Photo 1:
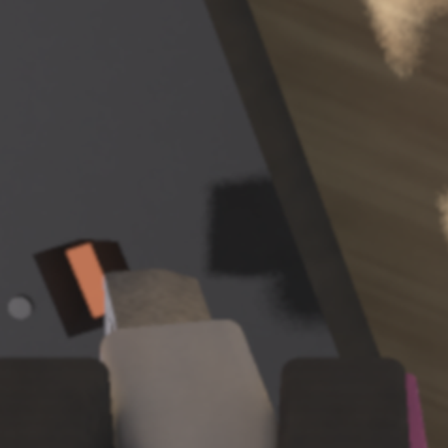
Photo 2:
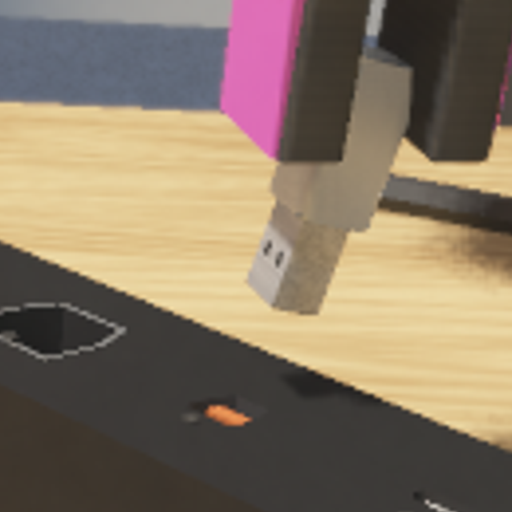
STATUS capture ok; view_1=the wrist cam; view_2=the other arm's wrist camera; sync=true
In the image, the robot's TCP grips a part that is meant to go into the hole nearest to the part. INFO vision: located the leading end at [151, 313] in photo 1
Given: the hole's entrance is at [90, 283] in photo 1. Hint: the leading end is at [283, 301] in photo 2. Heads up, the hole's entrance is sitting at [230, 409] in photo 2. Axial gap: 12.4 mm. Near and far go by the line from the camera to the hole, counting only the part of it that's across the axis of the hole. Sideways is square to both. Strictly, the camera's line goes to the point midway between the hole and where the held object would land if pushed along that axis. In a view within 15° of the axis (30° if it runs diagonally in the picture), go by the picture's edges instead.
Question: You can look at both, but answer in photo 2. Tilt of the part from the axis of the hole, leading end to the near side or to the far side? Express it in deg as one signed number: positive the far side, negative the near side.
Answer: -2
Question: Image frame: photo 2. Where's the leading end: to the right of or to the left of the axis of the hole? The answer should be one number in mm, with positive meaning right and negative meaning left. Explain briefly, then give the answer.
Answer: Leading end at [283, 301], hole at [230, 409]
Gap along the axis ≈ 12.4 mm
Pushed straight in, it lands at [277, 397]
Its miss has a component of 45.9 px right
Scale that way ≈ 8.16 px/mm
Offset = 45.9 / 8.16 = 5.6 mm
Answer: 5.6
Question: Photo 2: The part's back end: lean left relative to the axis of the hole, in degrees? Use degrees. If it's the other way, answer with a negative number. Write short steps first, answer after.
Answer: Leading end at [283, 301]
30 mm back along its center line: [367, 75]
If it were straight, that would be at [297, 63]
The difference has a component of 71.2 px right
At about 8.33 px/mm, that's 71.2 / 8.33 = 8.5 mm
Its back end leans asin(8.5 / 30) = 16° that way, so its leading end points left
Answer: -16
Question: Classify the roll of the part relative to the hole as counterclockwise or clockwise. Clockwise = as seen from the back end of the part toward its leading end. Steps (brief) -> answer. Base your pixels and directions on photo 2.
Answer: Across its leading end, its midline runs from [257, 296] to [308, 306]
Matched to the hole, that would run from [263, 300] to [303, 302]
So it's rolled about 20° clockwise
Answer: Clockwise
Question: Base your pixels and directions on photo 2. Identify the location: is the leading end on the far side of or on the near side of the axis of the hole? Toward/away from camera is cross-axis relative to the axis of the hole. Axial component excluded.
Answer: Far side
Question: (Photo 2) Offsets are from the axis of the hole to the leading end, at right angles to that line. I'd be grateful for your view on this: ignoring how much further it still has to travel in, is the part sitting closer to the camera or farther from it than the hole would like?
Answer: farther
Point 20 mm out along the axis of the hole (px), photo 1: [41, 376]
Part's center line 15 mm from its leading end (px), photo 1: [178, 405]
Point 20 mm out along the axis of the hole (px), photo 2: [239, 251]
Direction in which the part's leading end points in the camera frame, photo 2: [-0.33, 0.93, 0.17]
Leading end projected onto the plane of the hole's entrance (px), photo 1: [173, 260]
